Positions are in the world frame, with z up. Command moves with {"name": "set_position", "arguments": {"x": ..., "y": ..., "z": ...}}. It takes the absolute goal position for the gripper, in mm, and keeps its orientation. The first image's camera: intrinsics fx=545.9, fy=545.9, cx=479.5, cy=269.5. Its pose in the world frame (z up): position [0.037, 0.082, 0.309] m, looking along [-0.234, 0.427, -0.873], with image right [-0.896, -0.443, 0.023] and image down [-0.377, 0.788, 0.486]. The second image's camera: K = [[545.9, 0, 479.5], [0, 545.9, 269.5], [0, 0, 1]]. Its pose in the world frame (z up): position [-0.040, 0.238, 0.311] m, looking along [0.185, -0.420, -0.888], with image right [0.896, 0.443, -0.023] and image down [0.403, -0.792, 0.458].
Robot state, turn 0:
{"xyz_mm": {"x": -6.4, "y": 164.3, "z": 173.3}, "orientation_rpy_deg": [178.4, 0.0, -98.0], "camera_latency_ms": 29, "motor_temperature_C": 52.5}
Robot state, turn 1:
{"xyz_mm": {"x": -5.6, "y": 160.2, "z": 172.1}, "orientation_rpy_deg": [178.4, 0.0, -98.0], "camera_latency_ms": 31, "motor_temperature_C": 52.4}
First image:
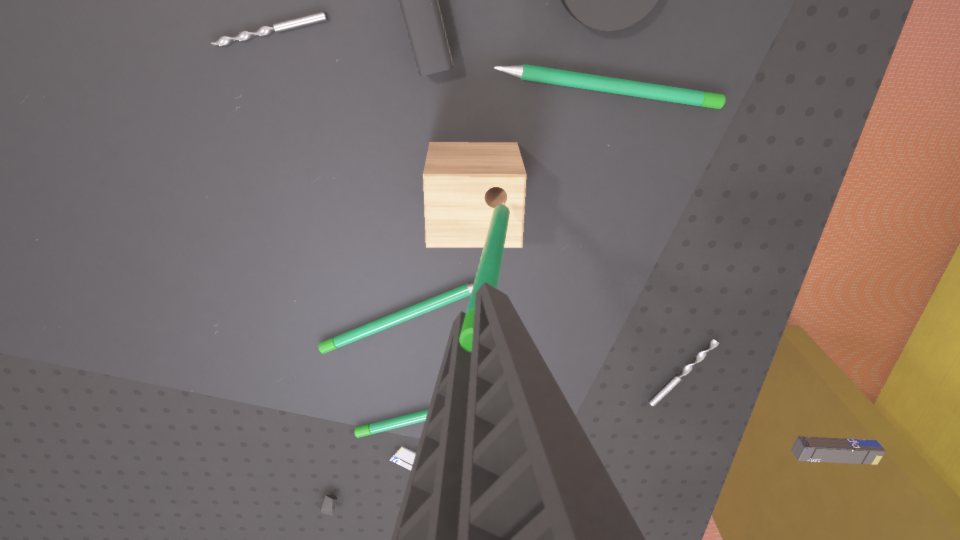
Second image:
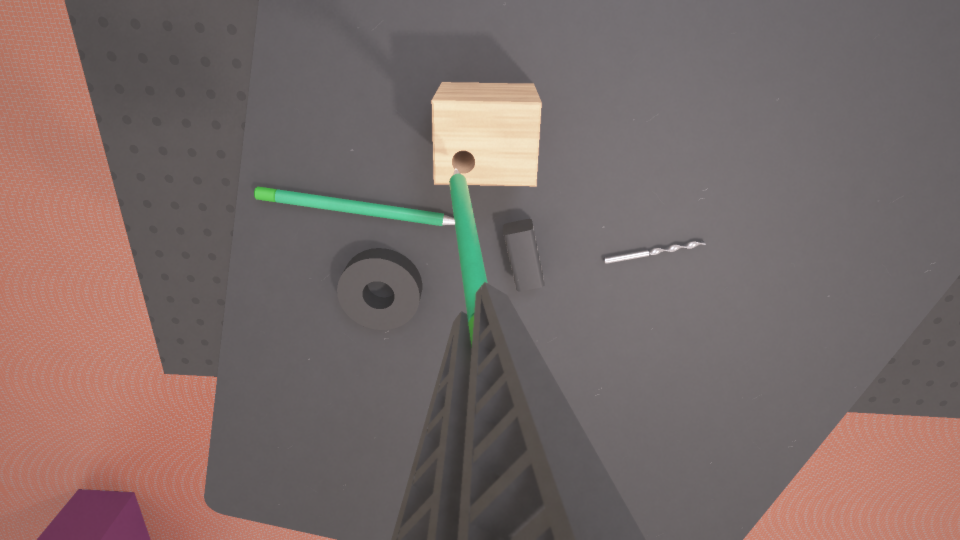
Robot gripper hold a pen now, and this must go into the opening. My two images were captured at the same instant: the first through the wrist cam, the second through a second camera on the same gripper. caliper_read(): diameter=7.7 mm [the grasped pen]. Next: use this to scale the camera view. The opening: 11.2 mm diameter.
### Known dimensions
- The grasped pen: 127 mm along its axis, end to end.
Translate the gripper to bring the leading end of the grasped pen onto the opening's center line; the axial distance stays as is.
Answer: {"name": "set_position", "arguments": {"x": -3.1, "y": 162.2, "z": 172.1}}
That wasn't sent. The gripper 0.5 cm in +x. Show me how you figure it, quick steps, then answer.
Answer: Now at {"x": -5.6, "y": 160.2, "z": 172.1}
Move by {"x": 5.0, "y": 0.0, "z": 0.0}
x: -5.6 + 5.0 = -0.6
y: 160.2 + 0.0 = 160.2
z: 172.1 + 0.0 = 172.1
So: {"name": "set_position", "arguments": {"x": -0.6, "y": 160.2, "z": 172.1}}
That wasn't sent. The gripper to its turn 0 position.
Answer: {"name": "set_position", "arguments": {"x": -6.4, "y": 164.3, "z": 173.3}}
